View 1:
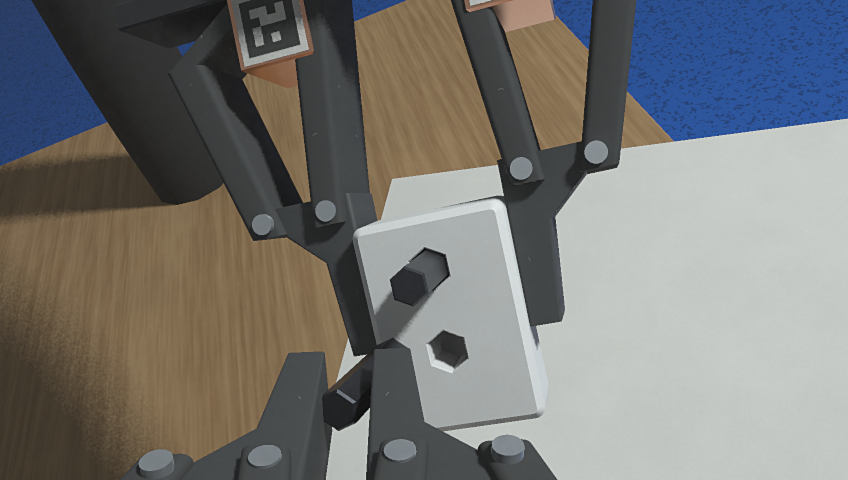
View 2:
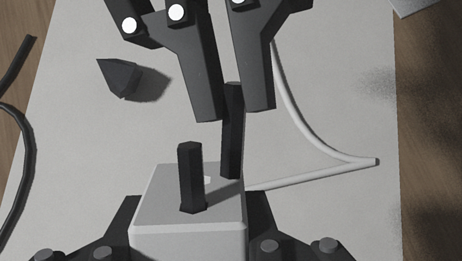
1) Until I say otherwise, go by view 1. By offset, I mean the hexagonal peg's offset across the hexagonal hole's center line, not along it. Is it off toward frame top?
No
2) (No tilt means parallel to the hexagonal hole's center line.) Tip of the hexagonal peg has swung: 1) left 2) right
2
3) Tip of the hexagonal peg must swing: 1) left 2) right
1
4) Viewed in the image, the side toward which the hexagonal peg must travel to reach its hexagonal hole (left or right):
Right
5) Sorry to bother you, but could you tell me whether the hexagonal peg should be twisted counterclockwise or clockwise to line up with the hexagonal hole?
Counterclockwise
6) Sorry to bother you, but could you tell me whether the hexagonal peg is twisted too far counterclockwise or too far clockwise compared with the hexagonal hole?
Clockwise
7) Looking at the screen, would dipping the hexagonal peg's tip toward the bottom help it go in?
Yes
